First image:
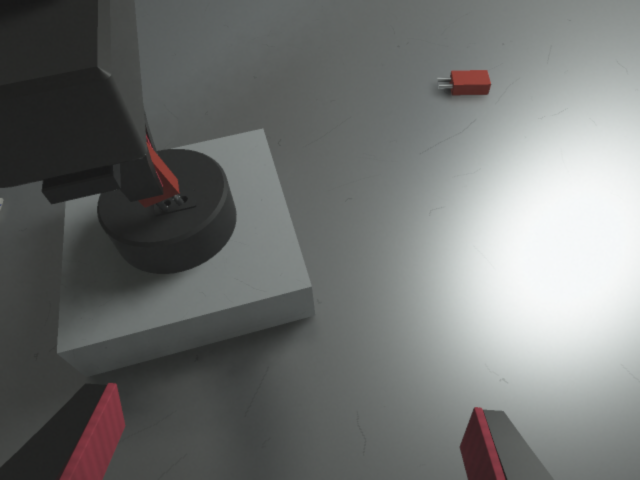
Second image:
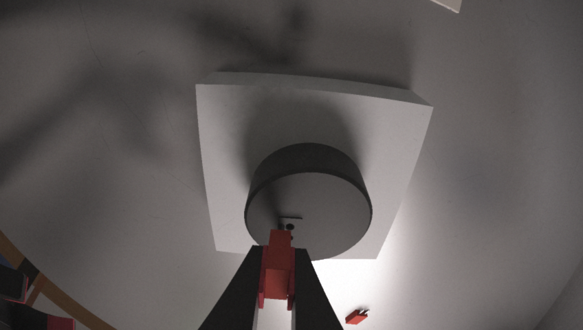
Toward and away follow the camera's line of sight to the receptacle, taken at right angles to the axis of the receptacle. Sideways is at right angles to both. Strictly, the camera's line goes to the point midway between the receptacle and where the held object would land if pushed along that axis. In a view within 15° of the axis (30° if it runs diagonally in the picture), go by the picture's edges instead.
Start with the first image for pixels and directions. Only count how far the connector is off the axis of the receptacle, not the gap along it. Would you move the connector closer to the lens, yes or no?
No
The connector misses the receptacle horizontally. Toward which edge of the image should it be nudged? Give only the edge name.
right
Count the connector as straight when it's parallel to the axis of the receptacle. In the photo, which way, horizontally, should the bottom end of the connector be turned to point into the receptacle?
Left
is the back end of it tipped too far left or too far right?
left
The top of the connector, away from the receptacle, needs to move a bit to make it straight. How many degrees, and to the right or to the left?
13° to the right
